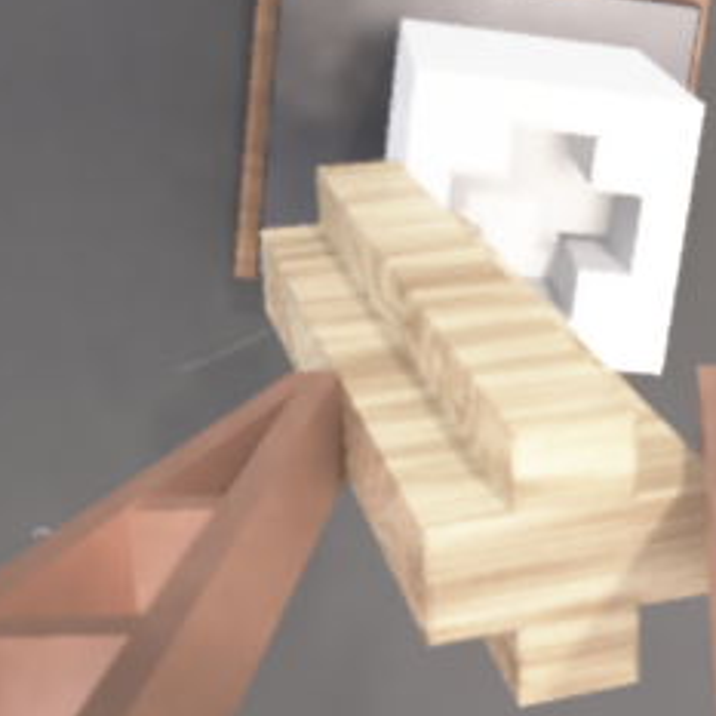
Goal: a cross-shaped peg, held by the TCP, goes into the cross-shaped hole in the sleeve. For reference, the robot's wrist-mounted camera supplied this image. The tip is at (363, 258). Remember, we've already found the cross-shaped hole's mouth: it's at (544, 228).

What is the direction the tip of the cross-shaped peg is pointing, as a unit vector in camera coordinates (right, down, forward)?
[-0.37, -0.32, 0.87]
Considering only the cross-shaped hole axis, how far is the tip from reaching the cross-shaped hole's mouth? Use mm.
6 mm
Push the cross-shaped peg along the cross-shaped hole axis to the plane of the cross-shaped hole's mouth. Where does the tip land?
(362, 243)
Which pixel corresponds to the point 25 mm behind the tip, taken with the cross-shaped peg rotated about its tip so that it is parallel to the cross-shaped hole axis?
(368, 332)
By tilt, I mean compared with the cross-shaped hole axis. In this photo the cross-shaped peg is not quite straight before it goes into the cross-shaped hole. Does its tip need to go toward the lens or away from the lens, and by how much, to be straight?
Away from the lens, 4°
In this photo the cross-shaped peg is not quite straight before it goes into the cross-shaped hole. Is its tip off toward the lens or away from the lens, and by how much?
Toward the lens, 4°
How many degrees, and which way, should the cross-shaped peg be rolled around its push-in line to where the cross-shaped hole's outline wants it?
9° clockwise.
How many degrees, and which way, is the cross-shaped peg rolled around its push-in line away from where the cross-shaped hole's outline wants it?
9° counterclockwise.
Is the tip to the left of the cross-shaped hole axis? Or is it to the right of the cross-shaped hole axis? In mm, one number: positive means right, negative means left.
-19
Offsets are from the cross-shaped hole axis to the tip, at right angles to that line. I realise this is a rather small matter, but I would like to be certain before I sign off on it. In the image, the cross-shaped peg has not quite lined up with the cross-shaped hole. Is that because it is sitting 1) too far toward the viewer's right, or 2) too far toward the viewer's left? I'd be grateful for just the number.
2
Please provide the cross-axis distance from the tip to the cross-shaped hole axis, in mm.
20 mm
